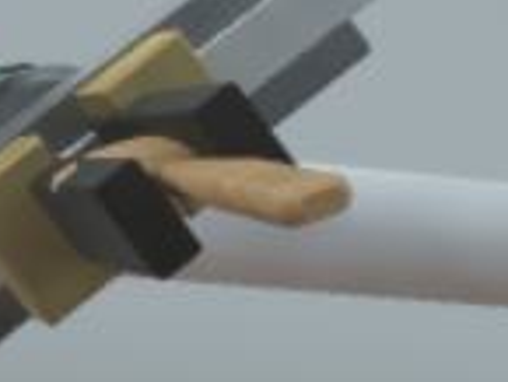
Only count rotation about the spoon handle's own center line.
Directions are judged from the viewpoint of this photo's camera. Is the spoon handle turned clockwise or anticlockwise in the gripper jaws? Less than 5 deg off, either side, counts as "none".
clockwise
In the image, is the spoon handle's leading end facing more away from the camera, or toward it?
toward
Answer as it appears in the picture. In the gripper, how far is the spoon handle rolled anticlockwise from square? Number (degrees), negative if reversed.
-19.6
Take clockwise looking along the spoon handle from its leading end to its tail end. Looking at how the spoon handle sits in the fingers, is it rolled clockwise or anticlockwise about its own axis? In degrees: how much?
clockwise, 19.6 deg
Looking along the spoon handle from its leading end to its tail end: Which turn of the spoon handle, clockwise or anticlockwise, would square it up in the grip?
anticlockwise
